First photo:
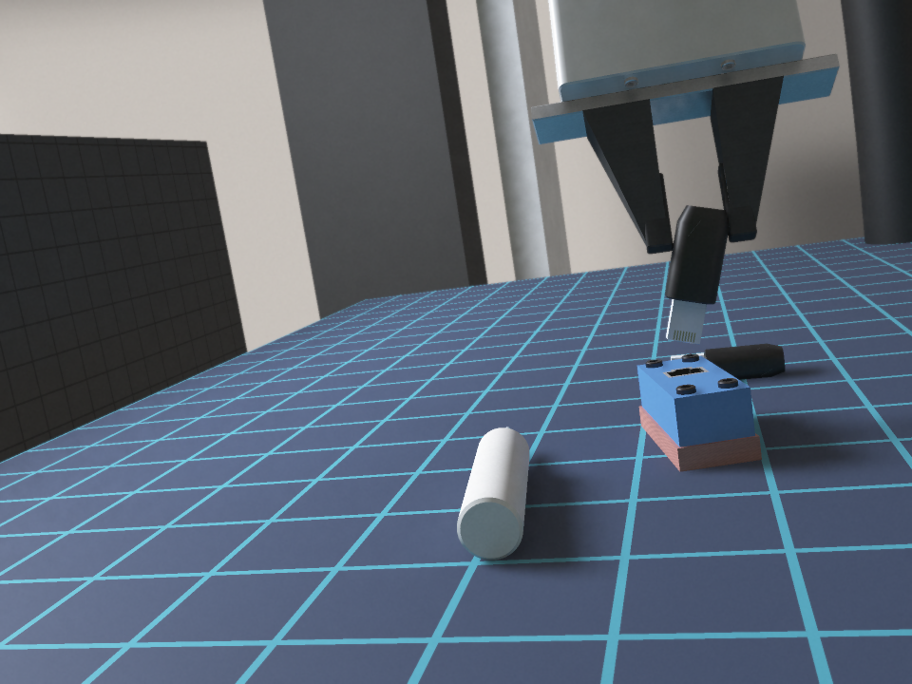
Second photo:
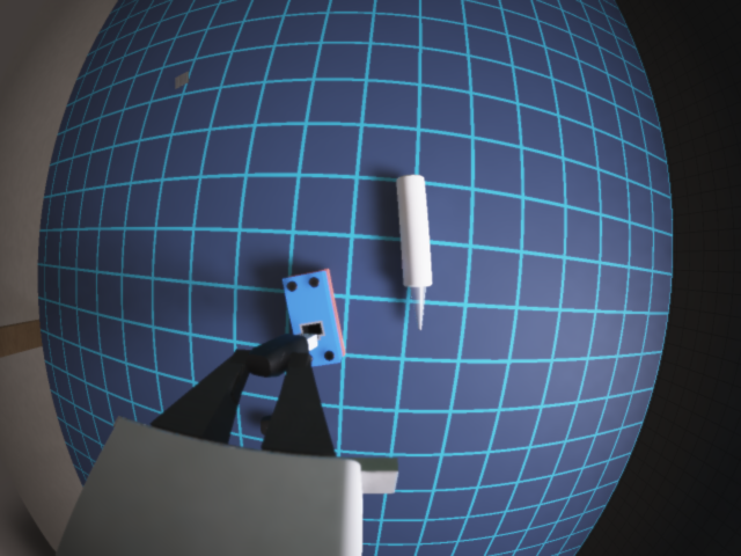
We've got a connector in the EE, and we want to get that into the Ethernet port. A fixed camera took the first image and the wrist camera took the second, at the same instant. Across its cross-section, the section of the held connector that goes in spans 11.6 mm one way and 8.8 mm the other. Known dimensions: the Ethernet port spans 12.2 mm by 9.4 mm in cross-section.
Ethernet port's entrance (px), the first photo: [685, 372]
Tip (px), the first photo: [682, 340]
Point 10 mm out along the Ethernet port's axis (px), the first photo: [682, 345]
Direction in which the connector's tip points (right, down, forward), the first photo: [-0.12, 0.98, 0.18]
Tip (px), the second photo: [308, 339]
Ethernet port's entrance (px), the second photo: [312, 329]
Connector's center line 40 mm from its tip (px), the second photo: [268, 360]
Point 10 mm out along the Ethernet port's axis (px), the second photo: [308, 333]
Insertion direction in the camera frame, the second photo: [0.00, -0.04, 1.00]
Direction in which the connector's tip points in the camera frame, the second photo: [0.27, -0.07, 0.96]
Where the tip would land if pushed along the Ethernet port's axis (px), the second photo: [311, 334]
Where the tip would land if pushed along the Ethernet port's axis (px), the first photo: [685, 370]

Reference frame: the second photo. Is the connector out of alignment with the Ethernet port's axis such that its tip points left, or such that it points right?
Right

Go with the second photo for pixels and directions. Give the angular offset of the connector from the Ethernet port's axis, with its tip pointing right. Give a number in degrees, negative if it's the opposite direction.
16

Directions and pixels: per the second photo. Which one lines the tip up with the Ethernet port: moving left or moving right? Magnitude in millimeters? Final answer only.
Right, 0.4 mm

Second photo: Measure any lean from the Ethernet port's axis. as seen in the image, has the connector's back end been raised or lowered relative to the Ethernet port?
it's been lowered.

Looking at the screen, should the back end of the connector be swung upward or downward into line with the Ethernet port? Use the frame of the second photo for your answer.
upward

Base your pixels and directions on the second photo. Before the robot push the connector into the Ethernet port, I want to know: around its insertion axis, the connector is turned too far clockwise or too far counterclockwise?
Too far clockwise

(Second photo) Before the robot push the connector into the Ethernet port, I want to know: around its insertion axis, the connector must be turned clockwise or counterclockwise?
Counterclockwise

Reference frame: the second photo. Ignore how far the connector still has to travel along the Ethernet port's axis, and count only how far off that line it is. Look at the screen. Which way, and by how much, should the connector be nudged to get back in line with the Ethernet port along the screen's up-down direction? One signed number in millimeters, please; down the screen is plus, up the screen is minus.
-3.1 mm

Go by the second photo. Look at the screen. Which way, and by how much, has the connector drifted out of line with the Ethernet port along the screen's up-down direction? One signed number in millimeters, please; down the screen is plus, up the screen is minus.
+3.1 mm

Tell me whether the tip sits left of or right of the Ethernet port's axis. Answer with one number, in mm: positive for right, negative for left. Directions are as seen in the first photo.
0.2

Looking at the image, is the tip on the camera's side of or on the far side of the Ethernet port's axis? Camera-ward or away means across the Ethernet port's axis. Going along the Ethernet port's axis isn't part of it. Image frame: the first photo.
Far side

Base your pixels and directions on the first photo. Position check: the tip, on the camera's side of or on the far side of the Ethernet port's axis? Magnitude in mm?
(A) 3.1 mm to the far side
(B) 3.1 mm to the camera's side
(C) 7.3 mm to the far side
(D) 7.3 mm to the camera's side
A
